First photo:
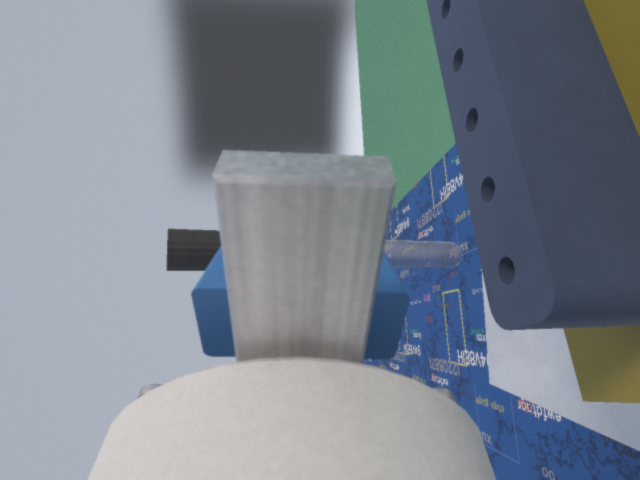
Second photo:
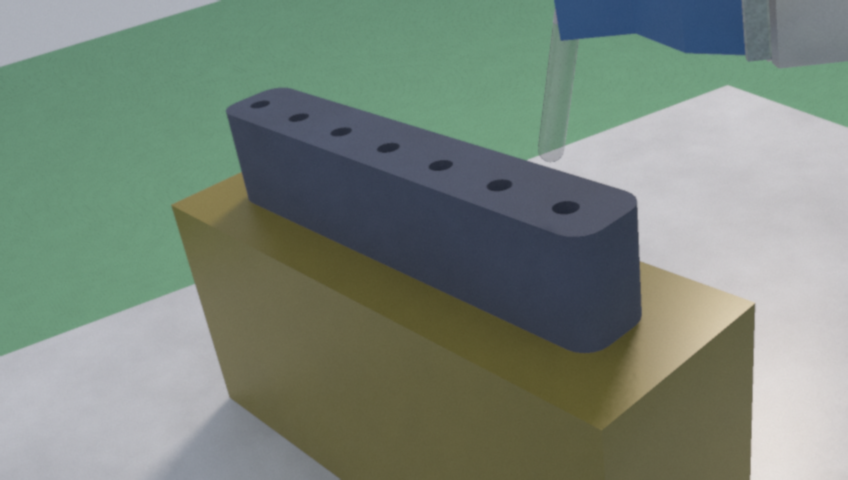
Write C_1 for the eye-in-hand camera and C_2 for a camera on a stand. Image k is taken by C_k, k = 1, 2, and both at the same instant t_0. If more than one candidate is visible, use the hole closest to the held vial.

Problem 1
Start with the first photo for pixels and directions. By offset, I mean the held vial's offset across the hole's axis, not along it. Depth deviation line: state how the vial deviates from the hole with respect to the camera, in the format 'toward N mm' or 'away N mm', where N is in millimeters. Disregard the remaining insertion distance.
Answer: away 1.6 mm

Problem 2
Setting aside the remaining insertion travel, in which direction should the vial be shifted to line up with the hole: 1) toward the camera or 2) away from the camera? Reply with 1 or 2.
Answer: 1

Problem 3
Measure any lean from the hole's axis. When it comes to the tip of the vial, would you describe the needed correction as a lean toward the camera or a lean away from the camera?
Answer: Toward

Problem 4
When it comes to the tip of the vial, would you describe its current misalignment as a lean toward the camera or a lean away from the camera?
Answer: Away

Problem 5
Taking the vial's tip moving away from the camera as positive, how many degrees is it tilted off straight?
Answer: 14°

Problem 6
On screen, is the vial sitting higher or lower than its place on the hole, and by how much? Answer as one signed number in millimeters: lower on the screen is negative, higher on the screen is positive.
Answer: +5.2 mm

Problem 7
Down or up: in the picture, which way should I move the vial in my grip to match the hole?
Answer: down

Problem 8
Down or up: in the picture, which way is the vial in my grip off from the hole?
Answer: up
